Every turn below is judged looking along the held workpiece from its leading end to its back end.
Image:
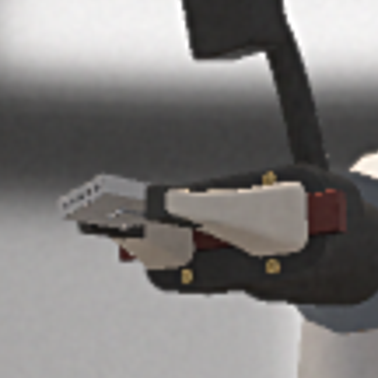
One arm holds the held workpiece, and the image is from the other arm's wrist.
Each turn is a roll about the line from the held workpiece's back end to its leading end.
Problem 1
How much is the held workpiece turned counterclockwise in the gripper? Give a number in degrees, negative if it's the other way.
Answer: 14
